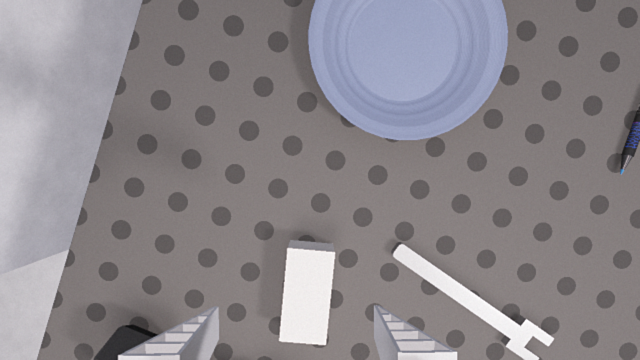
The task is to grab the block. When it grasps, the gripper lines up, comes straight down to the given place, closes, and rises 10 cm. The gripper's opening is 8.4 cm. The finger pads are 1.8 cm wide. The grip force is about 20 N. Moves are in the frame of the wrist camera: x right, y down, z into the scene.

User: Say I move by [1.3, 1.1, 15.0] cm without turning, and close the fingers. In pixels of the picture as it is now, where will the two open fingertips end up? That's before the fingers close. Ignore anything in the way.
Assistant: [279, 265] and [360, 264]

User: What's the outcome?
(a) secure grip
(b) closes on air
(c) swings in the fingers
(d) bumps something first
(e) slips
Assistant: a
